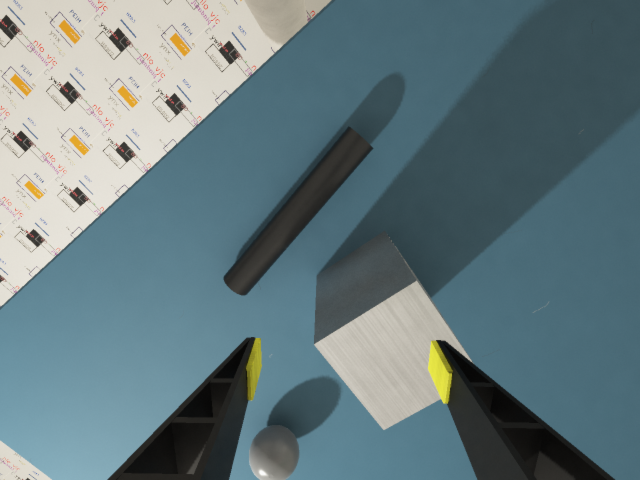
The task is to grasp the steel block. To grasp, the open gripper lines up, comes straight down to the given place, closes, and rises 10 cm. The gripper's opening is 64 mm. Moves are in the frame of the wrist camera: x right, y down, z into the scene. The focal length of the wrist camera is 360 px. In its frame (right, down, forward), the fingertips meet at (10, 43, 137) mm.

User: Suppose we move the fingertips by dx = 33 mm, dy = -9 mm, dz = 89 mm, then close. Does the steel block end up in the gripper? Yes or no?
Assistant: No

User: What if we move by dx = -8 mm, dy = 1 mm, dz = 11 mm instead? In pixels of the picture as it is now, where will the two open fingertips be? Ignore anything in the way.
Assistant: (247, 347) and (402, 349)

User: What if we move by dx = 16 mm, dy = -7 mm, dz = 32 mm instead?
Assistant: (307, 316) and (443, 318)
